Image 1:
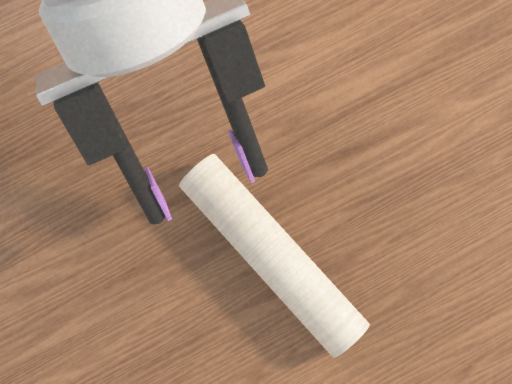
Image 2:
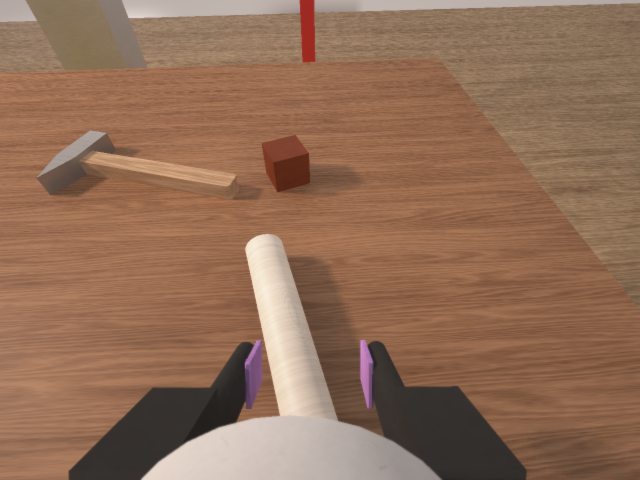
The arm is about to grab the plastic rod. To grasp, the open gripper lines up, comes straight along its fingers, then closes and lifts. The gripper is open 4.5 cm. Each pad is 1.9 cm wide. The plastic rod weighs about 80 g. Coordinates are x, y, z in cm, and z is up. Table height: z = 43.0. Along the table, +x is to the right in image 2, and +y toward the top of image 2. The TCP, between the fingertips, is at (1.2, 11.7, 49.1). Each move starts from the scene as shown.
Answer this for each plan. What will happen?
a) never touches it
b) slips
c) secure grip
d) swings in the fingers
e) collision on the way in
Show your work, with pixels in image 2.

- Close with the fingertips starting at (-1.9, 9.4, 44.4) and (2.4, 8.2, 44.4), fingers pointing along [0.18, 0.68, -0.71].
Open fingertips: (253, 440) and (338, 467)
Their height above the table: 1.4 cm
Way in: clear.
The fingers overlap it by 0.3 cm from their tips.
They meet a corner or a slope.
That's too steep for friction to hold.
Answer: b

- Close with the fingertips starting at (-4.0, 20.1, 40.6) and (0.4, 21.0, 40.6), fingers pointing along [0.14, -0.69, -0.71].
Open fingertips: (253, 298) and (306, 289)
Their height above the table: -2.4 cm
Way in: a finger hits the table at (300, 239).
Answer: e

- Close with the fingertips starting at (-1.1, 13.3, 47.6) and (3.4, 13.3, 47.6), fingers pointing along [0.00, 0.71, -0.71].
Open fingertips: (269, 342) and (355, 341)
Their height above the table: 4.6 cm
Way in: clear.
Between the pads: nothing. They close 1.5 cm short of it.
Answer: a
